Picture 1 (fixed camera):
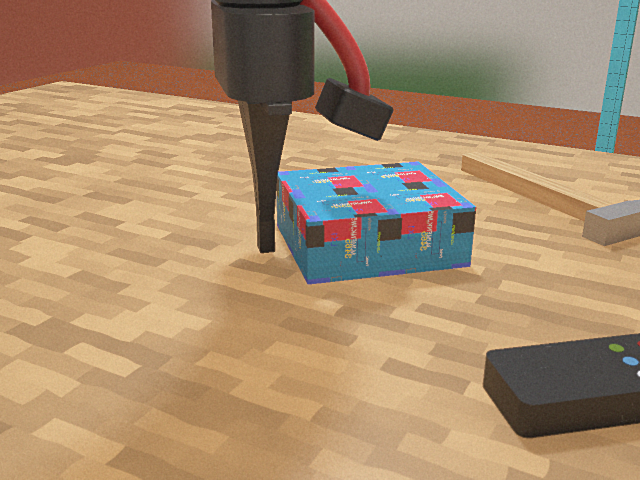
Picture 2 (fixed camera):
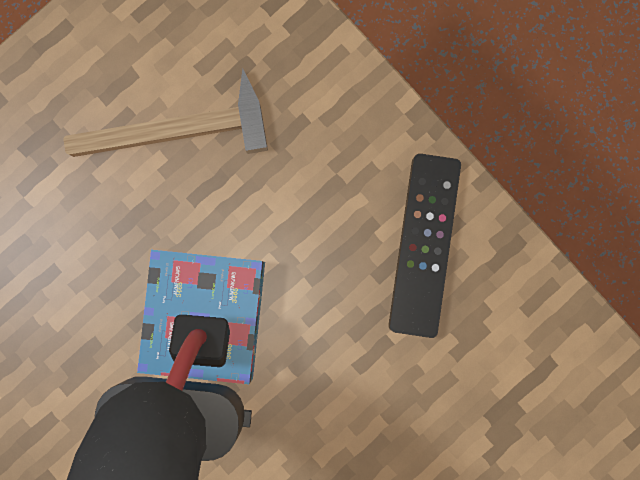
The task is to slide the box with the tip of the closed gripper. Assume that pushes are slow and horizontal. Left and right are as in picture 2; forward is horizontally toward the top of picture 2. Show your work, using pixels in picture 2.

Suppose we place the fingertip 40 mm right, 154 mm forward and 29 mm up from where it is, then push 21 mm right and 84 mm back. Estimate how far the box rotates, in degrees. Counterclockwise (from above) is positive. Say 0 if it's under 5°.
Center of mass: (203, 315)
Path: (238, 230) to (260, 320)
Looking along the push, its line passes 52 mm left of the center of mass.
Pushing on the left turns it clockwise.
Answer: -37
